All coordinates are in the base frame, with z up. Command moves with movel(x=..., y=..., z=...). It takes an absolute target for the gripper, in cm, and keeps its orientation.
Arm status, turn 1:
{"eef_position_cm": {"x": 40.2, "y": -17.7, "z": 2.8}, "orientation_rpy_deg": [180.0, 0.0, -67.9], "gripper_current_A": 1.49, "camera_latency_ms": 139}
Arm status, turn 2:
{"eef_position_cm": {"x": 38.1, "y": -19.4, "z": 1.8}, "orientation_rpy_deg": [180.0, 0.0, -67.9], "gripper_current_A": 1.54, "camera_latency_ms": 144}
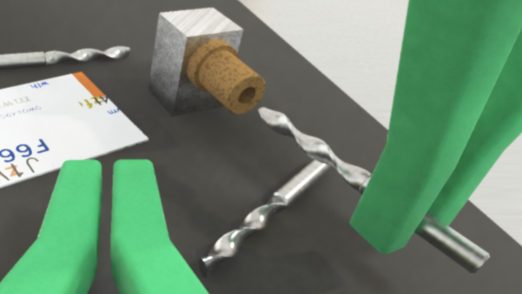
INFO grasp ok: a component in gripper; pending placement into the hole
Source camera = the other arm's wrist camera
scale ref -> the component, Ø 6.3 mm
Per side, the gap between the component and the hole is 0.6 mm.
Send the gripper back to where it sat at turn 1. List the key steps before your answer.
Now at {"x": 38.1, "y": -19.4, "z": 1.8}
Move by {"x": 2.1, "y": 1.7, "z": 1.0}
x: 38.1 + 2.1 = 40.2
y: -19.4 + 1.7 = -17.7
z: 1.8 + 1.0 = 2.8
Answer: movel(x=40.2, y=-17.7, z=2.8)

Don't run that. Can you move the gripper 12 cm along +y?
movel(x=38.1, y=-7.4, z=1.8)
